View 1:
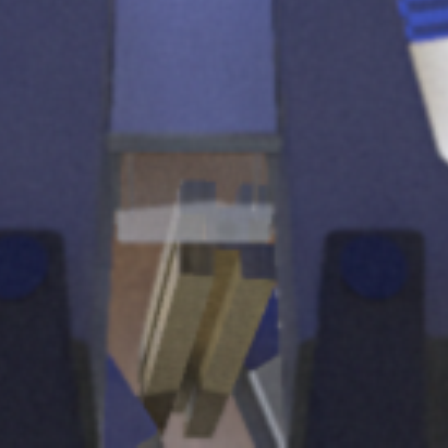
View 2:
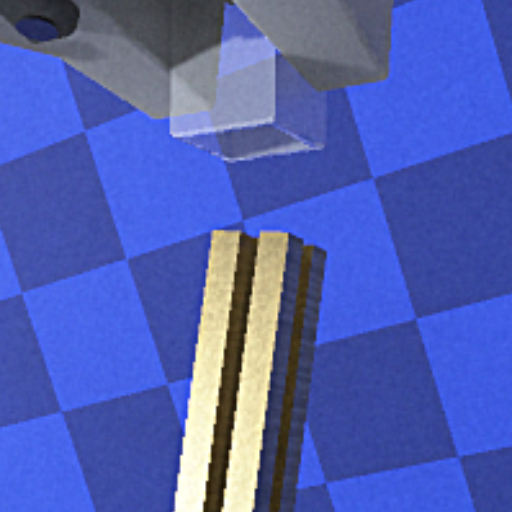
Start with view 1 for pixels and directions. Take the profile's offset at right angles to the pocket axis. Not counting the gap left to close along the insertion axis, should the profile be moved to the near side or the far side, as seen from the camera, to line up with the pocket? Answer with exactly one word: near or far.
far

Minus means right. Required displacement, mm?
3.5 mm

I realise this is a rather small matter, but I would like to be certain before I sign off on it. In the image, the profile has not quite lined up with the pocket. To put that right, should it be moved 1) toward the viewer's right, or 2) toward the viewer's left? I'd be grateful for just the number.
2

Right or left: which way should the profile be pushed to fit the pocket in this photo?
It should be pushed to the left.

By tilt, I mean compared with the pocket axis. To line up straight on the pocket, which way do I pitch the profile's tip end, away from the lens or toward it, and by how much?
Toward the lens, 3.9°

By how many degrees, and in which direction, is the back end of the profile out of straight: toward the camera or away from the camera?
3.9°, toward the camera

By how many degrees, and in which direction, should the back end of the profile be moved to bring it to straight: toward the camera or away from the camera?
3.9°, away from the camera

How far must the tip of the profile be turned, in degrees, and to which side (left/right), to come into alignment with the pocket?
6.4 degrees, left

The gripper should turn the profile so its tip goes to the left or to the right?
So the tip goes to the left.

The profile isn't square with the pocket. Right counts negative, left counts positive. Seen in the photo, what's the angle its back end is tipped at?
6.4°
